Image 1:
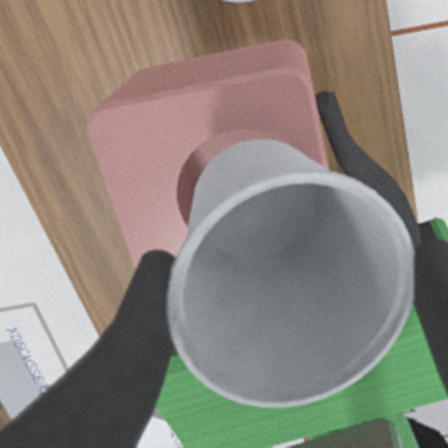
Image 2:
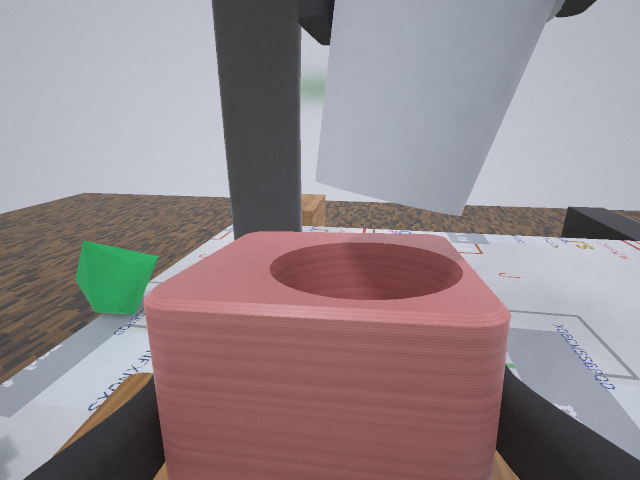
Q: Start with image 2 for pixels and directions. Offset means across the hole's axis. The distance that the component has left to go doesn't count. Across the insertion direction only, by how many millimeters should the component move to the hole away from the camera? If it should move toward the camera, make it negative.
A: -5 mm
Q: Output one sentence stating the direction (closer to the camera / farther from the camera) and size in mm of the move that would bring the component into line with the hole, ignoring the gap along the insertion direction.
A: Move it 5 mm closer to the camera.
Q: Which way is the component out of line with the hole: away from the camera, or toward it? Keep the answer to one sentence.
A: It is out of line away from the camera.
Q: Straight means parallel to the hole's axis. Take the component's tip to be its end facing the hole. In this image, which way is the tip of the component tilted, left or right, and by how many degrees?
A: Left, 13.4 degrees
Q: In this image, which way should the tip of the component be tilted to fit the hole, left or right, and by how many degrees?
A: Right, 13.4 degrees
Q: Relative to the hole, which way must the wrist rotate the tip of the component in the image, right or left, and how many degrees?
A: Right, 13.4 degrees
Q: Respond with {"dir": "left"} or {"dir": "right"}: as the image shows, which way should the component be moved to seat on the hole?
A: {"dir": "left"}
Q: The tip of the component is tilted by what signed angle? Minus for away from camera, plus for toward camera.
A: +3.3°
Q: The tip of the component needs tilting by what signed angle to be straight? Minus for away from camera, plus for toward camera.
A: -3.3°
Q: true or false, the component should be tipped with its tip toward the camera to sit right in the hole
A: false
